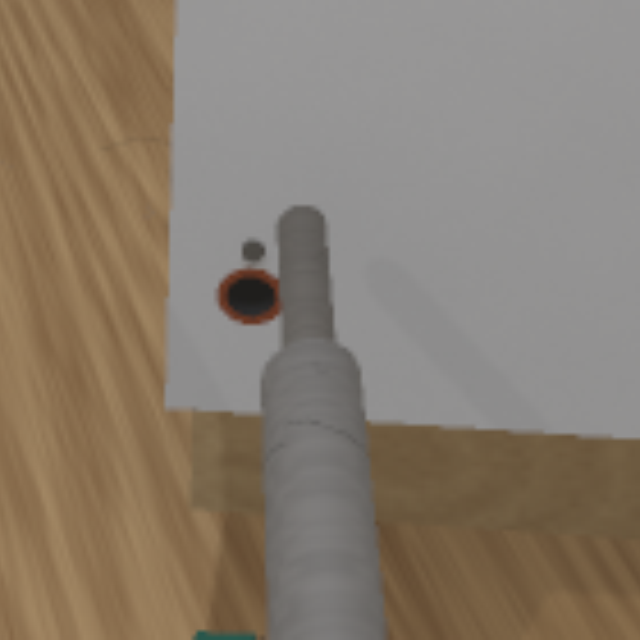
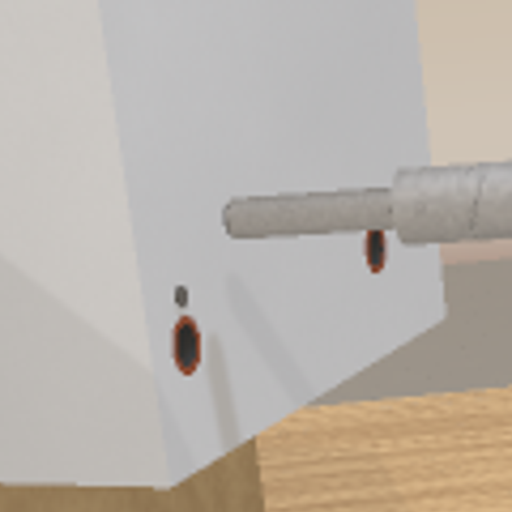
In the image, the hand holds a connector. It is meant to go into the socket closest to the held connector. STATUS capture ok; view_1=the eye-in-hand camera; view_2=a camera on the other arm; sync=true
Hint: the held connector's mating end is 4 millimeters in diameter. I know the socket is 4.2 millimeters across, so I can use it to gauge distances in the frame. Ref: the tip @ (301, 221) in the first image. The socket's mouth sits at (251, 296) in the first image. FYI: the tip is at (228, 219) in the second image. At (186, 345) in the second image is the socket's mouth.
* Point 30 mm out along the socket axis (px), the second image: (464, 347)
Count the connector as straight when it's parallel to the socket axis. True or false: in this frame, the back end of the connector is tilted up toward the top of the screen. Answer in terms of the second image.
True
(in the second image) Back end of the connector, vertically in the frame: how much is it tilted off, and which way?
3°, up
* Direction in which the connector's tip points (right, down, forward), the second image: [-0.97, 0.01, 0.24]
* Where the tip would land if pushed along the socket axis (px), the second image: (189, 220)
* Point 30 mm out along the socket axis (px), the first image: (205, 594)
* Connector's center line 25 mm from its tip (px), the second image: (472, 202)
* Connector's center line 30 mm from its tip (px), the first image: (319, 511)
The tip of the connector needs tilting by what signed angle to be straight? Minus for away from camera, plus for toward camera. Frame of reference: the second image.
-6°
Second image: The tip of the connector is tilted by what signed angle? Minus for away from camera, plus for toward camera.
+6°
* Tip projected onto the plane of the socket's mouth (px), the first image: (305, 186)
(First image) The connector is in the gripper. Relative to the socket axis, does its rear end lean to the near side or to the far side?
Near side
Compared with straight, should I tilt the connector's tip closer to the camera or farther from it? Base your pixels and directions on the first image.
Closer to the camera.
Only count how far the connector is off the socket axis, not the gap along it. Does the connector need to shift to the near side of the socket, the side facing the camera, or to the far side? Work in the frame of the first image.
far
